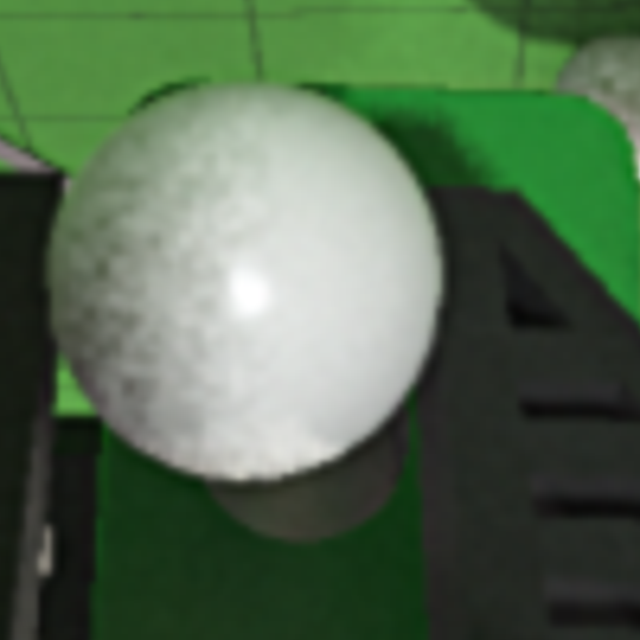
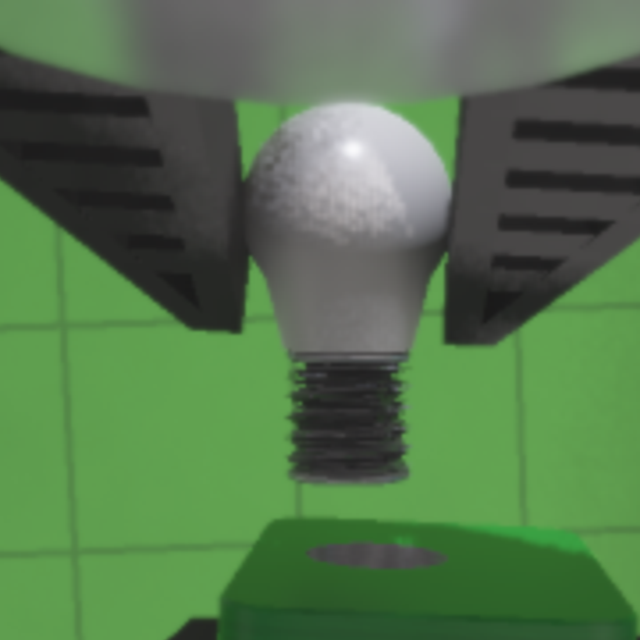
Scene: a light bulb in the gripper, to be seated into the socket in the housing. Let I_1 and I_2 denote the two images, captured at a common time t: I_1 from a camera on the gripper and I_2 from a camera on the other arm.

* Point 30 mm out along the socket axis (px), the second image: (390, 230)
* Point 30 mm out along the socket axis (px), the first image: (324, 307)
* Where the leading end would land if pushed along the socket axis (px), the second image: (345, 551)
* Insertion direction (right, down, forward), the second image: [-0.05, 0.99, 0.11]

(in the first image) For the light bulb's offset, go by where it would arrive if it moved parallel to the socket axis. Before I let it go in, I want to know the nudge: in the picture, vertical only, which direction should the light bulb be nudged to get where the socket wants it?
Down

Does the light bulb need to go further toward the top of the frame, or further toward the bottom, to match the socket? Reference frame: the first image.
Further toward the bottom

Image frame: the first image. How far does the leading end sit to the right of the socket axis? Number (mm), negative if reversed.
-2.9

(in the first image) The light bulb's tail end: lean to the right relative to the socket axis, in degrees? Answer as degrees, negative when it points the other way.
-2.5

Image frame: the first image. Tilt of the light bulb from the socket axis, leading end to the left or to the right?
Right
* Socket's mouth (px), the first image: (300, 428)
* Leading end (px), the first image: (254, 381)
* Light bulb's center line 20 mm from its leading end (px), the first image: (246, 298)
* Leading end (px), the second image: (348, 478)
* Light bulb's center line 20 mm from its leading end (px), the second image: (347, 262)
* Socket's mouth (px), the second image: (376, 555)
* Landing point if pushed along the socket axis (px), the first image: (252, 406)
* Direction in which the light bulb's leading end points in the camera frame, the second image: [0.00, 0.99, 0.12]

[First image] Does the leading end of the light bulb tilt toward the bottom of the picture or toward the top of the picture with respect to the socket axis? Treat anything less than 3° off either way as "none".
none

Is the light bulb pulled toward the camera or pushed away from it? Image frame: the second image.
pushed

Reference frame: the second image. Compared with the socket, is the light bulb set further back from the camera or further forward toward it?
Further back
